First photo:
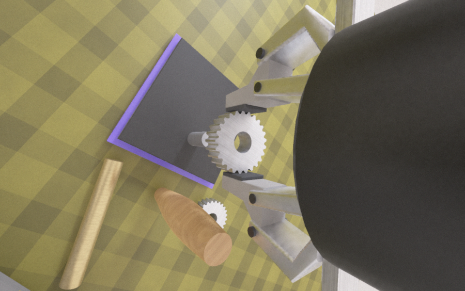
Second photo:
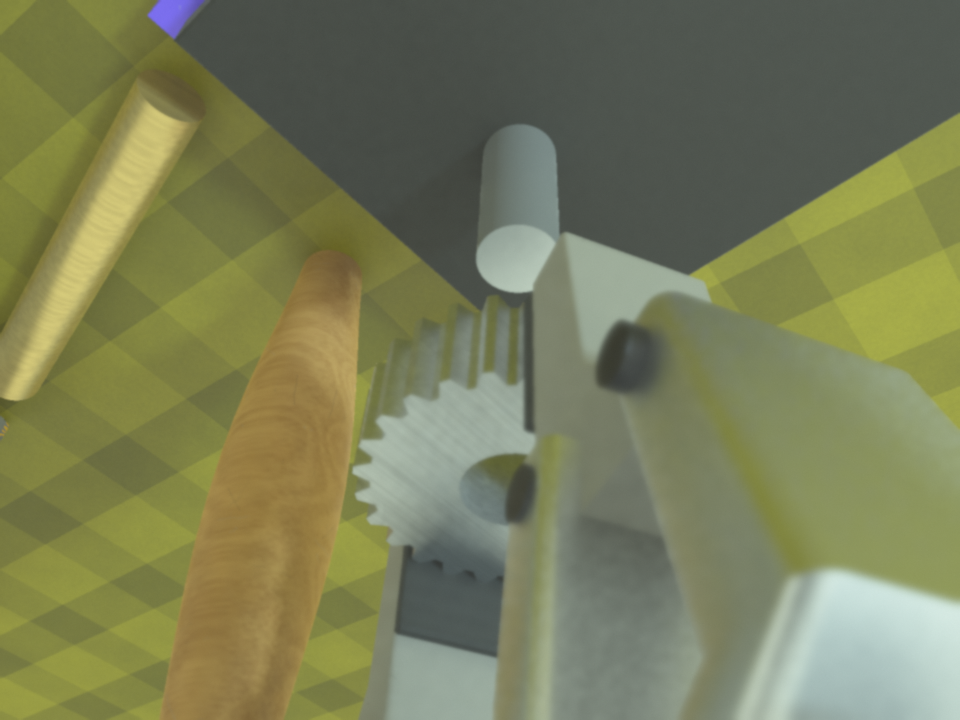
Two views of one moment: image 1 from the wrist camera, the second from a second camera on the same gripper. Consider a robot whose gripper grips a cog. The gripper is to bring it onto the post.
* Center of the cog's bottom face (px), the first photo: (231, 142)
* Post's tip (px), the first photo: (209, 139)
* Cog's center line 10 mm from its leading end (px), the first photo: (240, 142)
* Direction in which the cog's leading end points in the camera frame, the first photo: [-0.56, -0.03, 0.83]
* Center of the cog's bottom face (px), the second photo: (517, 412)
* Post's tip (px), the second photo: (518, 259)
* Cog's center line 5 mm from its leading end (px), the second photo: (516, 443)
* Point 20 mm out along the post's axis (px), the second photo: (516, 355)
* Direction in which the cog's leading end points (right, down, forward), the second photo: [0.05, -0.67, 0.74]
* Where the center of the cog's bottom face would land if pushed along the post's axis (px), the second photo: (519, 265)
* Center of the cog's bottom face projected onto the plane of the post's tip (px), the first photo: (209, 140)
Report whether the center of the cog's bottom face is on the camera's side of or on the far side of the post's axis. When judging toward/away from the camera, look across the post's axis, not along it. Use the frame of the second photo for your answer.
Far side
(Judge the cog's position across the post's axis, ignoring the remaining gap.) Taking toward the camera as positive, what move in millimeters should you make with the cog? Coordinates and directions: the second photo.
1.1 mm
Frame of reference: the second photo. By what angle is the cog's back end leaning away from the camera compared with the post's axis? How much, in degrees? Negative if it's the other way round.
-1
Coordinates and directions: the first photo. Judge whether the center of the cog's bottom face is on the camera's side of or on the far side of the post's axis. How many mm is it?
0.6 mm to the far side
